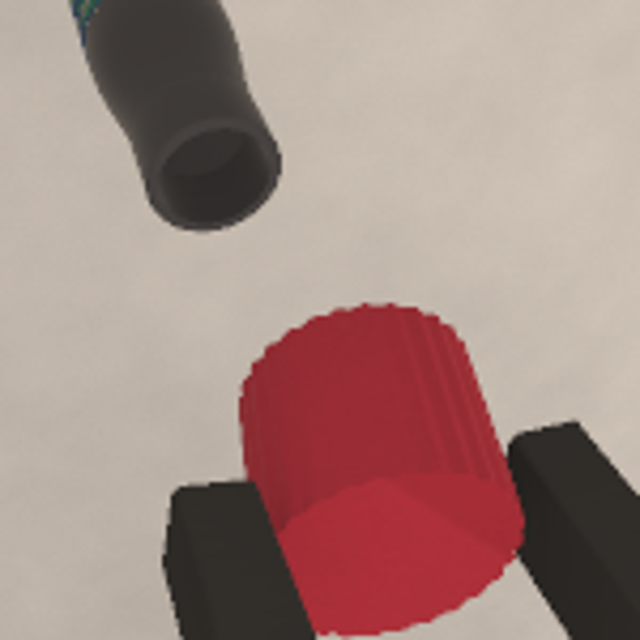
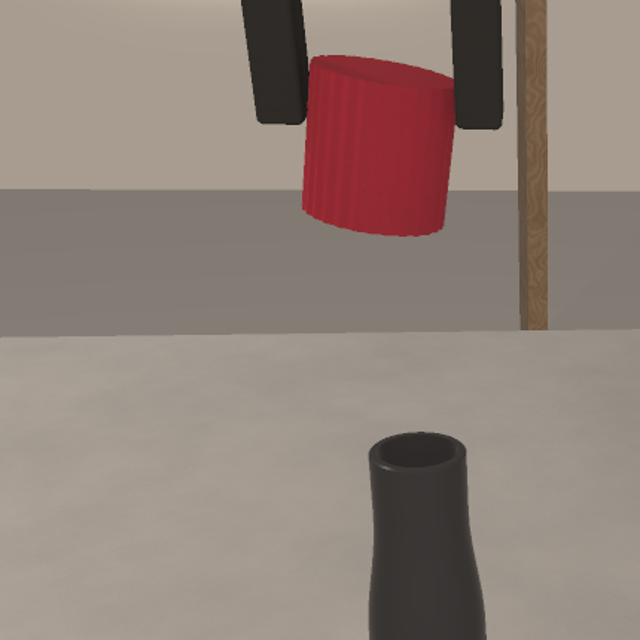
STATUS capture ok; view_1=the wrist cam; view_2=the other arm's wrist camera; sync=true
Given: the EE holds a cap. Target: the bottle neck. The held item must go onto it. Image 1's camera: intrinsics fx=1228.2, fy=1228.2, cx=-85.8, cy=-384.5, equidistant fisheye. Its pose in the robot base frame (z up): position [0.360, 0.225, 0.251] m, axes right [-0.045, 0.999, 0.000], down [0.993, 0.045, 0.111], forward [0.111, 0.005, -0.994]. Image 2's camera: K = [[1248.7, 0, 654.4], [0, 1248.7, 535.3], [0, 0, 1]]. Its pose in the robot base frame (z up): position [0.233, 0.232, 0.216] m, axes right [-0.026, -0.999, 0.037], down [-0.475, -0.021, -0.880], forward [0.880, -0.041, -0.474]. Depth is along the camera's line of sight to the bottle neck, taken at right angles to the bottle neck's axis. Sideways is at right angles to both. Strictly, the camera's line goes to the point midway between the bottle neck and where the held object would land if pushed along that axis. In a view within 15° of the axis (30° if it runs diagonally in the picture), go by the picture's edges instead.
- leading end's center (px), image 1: (355, 391)
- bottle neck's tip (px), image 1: (215, 177)
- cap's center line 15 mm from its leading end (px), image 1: (377, 495)
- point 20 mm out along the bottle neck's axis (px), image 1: (252, 267)
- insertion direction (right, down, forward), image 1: [0.00, -0.11, 0.99]
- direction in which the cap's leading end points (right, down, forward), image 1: [0.15, -0.11, 0.98]
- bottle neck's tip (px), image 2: (417, 450)
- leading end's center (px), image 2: (373, 215)
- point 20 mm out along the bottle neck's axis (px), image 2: (411, 347)
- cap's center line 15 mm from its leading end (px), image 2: (381, 123)
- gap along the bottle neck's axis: 43.3 mm
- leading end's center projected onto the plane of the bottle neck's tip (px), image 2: (390, 450)
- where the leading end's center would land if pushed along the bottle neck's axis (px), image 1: (253, 174)
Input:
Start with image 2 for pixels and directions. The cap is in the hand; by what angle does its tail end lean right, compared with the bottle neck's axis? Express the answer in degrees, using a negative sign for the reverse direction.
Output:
9
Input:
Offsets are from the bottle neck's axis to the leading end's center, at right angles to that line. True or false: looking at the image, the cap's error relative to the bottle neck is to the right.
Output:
False
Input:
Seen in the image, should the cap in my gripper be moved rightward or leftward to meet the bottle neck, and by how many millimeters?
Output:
Rightward, 5.0 mm
